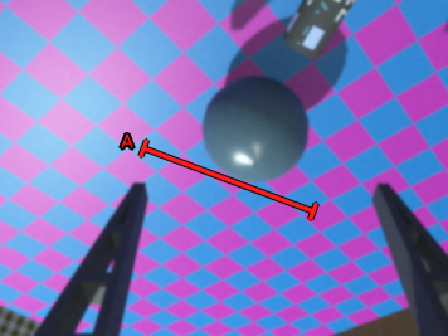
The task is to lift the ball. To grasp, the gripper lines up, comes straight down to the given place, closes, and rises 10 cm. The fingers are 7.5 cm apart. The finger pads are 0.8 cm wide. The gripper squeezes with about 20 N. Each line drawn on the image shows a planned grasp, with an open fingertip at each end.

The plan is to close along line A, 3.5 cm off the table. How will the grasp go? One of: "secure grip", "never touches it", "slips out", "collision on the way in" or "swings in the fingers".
slips out
